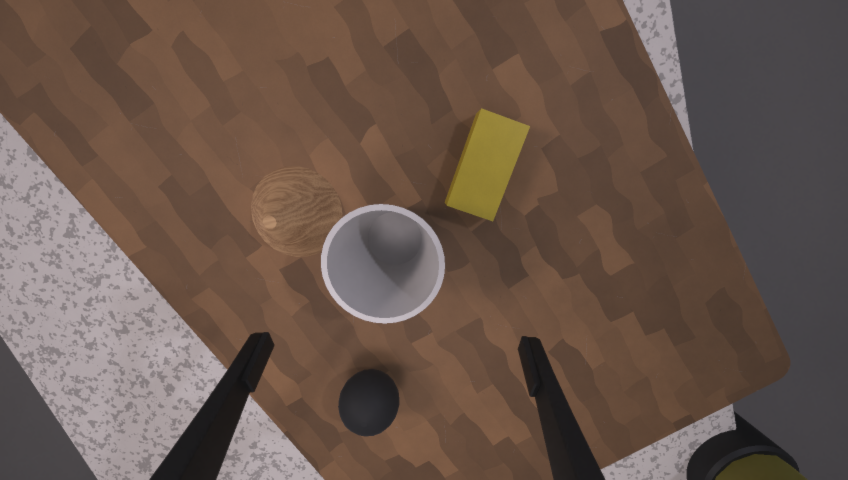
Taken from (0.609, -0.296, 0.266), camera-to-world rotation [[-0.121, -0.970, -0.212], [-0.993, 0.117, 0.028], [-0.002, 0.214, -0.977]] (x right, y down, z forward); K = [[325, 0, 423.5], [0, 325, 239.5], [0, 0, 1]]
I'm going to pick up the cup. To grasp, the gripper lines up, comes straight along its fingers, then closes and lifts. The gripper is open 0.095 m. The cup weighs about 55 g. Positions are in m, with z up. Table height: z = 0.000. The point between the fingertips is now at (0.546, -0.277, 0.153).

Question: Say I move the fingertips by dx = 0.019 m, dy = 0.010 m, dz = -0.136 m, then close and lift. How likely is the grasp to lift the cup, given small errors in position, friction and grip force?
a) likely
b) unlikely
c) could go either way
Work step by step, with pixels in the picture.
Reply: Open fingertips: (333, 229) and (455, 231)
Their height above the table: 0.017 m
Way in: clear.
The fingers overlap it by 0.073 m from their tips.
Width at the pads: 0.065 m
Once gripped, the pads press on it about 20° from head-on.
Weight: about 55 g
Center of mass: (390, 248)
The pads can hold that.
Answer: a
